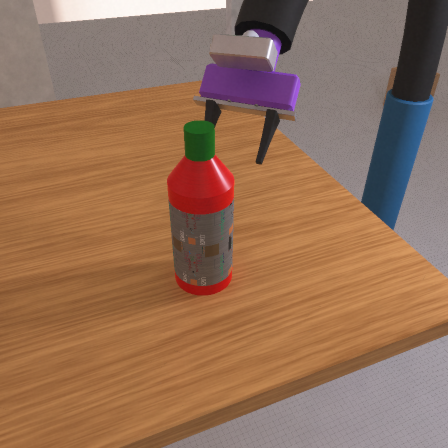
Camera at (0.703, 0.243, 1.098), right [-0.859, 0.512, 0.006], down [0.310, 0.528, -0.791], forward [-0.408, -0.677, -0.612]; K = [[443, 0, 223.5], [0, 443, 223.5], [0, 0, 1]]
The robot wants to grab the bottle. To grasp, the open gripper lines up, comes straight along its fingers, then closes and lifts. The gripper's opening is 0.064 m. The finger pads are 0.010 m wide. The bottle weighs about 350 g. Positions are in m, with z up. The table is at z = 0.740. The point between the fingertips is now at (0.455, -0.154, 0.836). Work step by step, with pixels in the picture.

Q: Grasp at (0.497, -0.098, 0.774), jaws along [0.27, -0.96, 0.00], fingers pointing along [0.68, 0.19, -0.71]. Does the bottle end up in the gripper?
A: Open fingertips: (204, 223) and (244, 247)
Their height above the table: 0.034 m
Way in: clear.
Between the pads: nothing. They close 0.003 m to the side of it.
Answer: No
